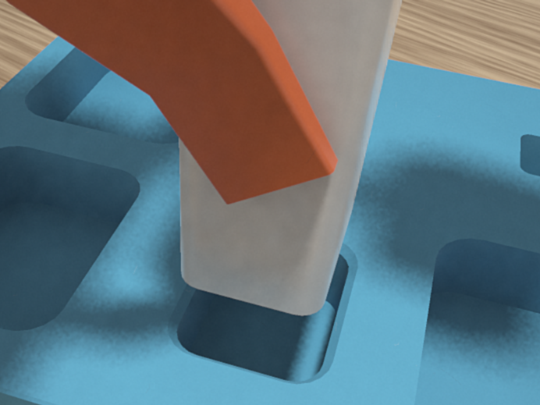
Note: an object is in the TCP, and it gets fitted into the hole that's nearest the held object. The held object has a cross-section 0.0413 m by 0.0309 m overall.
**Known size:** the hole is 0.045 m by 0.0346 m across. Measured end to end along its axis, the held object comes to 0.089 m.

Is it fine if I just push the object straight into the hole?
Yes. It's lined up and straight, so guide it straight in.
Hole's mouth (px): (268, 291)
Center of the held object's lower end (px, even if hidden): (271, 239)
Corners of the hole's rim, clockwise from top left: (228, 217), (354, 248), (317, 383), (167, 341)
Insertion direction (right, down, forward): [-0.06, 0.67, 0.74]
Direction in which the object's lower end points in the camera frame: [-0.06, 0.67, 0.74]
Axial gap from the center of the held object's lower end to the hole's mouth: 16 mm
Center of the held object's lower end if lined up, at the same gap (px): (274, 242)
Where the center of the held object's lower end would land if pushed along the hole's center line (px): (265, 288)
